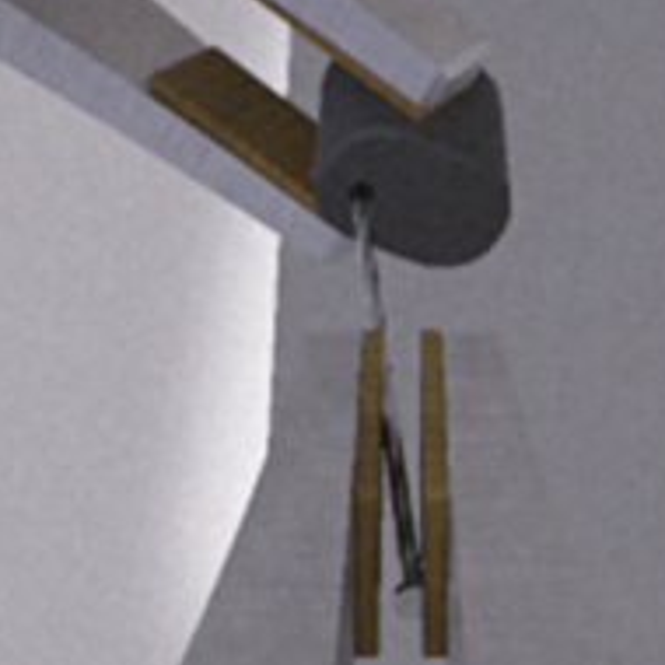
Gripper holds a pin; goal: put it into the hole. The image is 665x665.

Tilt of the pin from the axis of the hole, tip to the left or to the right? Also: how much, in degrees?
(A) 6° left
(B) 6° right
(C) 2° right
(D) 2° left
A
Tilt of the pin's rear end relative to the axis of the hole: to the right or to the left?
Right
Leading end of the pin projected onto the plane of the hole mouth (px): [359, 187]
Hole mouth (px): [361, 194]
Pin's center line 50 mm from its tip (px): [398, 485]
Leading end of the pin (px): [358, 196]
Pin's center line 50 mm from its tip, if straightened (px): [346, 488]
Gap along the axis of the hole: 2.1 mm
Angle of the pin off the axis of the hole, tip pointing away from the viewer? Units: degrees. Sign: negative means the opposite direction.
0
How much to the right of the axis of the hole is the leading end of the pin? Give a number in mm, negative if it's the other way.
-0.3
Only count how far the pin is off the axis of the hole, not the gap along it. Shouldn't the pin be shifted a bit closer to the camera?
No
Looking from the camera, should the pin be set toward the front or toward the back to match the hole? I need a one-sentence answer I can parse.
It should be set toward the back.
